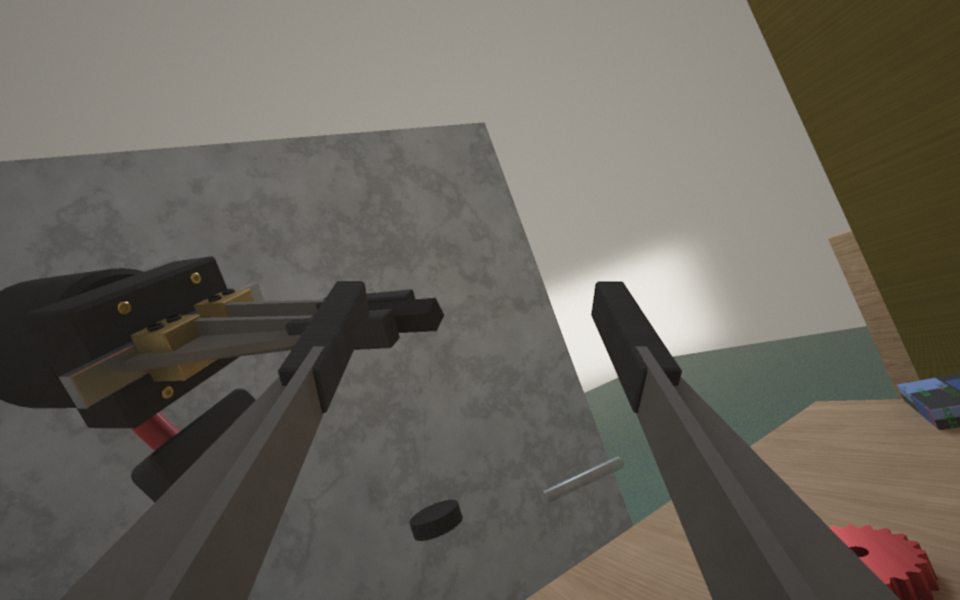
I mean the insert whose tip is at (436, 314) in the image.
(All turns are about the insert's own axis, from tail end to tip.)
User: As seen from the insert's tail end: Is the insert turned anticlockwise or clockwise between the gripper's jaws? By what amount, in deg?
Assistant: Clockwise, 17°
